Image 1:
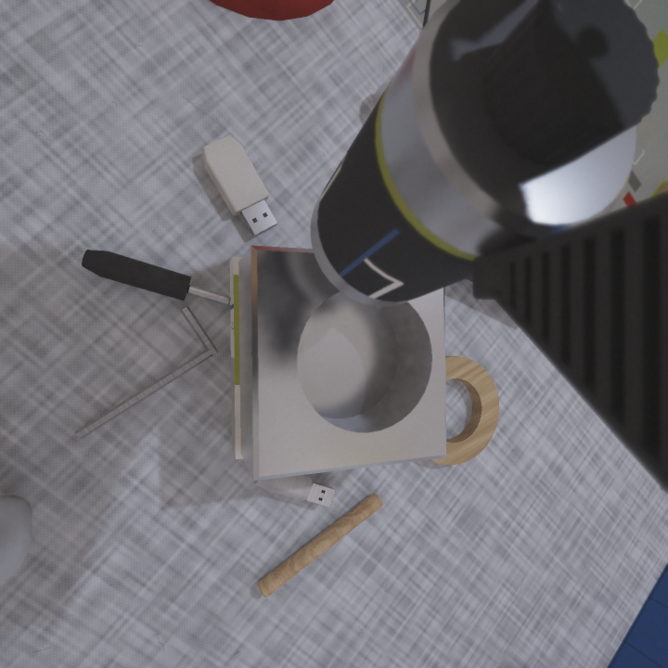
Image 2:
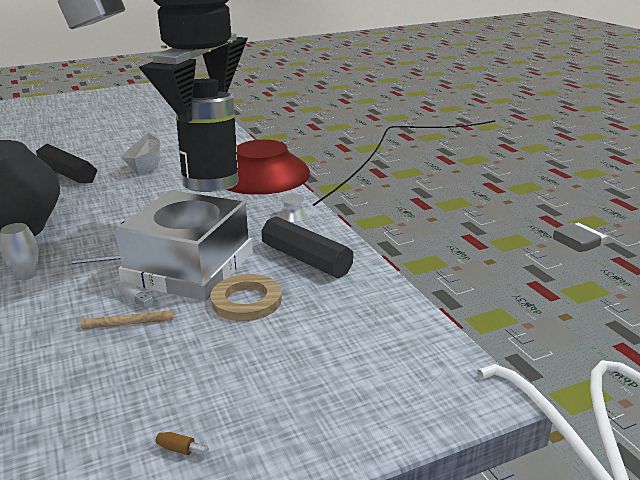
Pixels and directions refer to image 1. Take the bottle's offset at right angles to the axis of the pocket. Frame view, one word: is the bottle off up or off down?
up

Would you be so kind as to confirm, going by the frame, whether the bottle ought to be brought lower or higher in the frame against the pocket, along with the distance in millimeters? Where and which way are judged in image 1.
Lower, 41.7 mm

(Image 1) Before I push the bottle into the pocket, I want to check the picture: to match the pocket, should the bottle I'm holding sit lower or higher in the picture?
lower

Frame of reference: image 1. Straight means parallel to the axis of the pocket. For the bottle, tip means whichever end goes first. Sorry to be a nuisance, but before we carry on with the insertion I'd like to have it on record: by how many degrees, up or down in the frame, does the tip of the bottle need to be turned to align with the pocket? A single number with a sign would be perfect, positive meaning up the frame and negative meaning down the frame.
+6°
